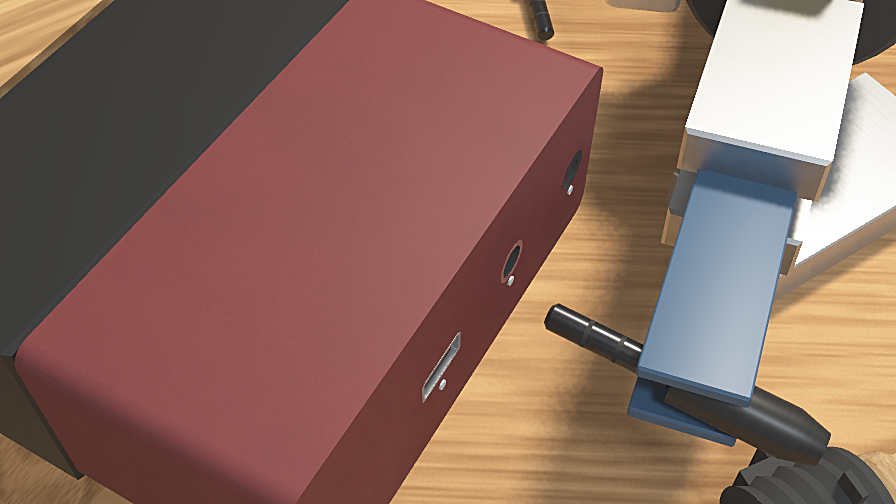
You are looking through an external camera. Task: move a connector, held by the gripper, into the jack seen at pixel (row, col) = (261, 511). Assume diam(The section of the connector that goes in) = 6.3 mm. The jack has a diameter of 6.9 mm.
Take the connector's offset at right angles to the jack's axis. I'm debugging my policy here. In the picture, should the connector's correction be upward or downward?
Upward

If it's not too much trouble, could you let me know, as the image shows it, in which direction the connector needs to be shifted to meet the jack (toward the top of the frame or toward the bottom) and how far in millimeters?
Toward the top of the frame, 6.7 mm

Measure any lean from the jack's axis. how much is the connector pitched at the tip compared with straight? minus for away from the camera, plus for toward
+3°

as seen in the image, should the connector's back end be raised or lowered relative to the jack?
it should be raised.

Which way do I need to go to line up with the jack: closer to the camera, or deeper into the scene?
Closer to the camera.
